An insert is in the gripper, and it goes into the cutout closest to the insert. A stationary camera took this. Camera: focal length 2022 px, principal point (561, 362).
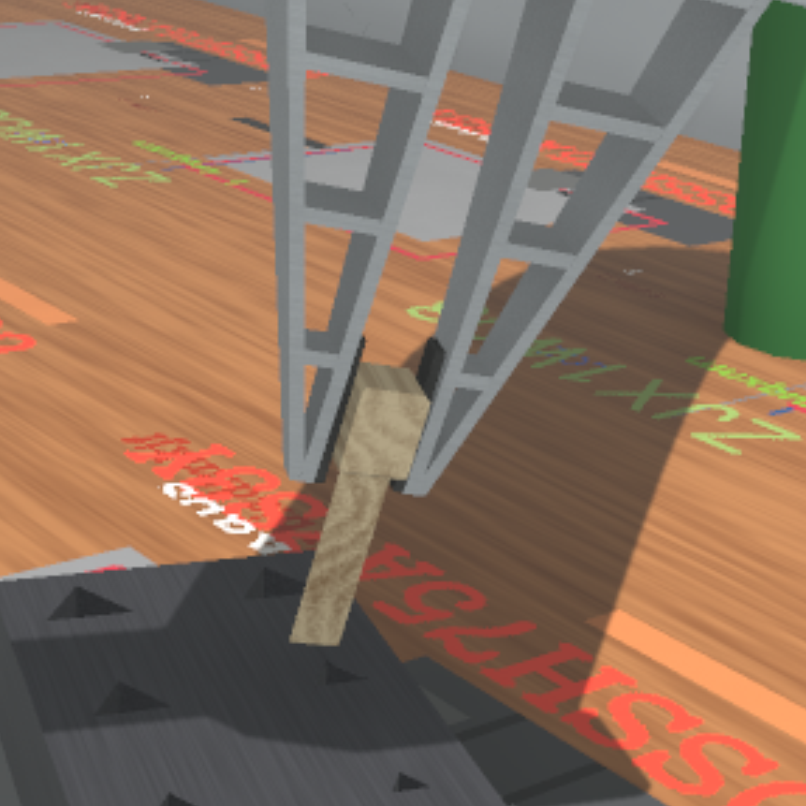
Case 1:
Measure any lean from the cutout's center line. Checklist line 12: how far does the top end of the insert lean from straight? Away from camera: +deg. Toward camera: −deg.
-4.6°

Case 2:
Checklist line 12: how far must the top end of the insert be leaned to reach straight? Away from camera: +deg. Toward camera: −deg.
4.6°

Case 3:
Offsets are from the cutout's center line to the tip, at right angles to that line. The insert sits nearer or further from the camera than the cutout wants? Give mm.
Further, 5 mm.

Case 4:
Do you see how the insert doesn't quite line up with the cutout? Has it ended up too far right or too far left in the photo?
It's ended up too far left.

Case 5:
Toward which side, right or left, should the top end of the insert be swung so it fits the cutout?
left

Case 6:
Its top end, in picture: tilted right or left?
right

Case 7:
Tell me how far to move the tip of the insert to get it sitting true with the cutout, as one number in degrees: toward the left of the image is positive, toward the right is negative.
-13.0°
